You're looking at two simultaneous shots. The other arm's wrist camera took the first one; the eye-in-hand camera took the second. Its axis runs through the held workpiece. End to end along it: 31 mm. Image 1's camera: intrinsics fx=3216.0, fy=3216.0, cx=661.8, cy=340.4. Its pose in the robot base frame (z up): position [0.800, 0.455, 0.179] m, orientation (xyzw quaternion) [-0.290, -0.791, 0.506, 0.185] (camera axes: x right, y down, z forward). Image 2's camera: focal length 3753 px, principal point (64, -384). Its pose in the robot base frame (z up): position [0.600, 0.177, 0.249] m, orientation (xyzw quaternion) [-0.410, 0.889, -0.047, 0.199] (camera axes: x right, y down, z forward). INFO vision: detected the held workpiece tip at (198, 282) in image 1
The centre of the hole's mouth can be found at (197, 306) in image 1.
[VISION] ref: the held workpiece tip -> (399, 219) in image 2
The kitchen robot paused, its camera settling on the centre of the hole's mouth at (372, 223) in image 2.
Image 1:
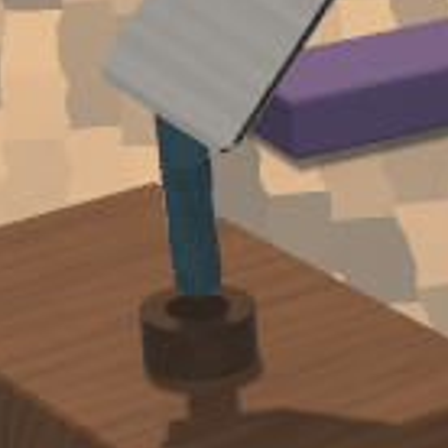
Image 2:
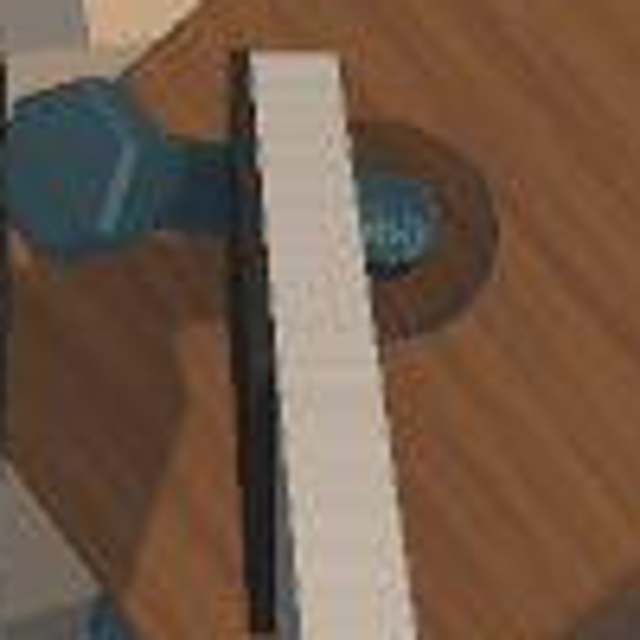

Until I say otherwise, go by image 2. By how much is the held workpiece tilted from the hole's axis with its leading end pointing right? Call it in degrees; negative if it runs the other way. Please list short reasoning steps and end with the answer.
Leading end at (399, 219)
30 mm back along its center line: (72, 167)
If it were straight, that would be at (249, 155)
The difference has a component of 185.8 px left
At about 20.33 px/mm, that's 185.8 / 20.33 = 9.1 mm
Its back end leans asin(9.1 / 30) = 18° that way, so its leading end points right
Answer: 18

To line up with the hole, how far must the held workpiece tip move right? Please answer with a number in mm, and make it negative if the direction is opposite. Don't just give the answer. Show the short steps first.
Leading end at (399, 219), hole at (372, 223)
Gap along the axis ≈ 1.8 mm
Pushed straight in, it lands at (407, 223)
Its miss has a component of 35.0 px right
Scale that way ≈ 17.94 px/mm
Offset = 35.0 / 17.94 = 2.0 mm
Answer: -2.0
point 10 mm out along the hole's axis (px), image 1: (191, 214)
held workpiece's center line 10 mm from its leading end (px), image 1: (189, 205)
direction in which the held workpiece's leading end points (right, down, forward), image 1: [-0.01, 0.74, 0.68]
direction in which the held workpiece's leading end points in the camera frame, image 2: [0.59, 0.21, 0.78]
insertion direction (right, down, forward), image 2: [0.32, 0.25, 0.92]
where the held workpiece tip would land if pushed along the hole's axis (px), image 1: (199, 298)

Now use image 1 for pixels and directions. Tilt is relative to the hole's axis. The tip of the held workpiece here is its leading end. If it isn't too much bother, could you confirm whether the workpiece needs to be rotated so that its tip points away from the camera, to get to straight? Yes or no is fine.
No

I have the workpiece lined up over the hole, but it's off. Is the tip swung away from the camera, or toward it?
Away from the camera.
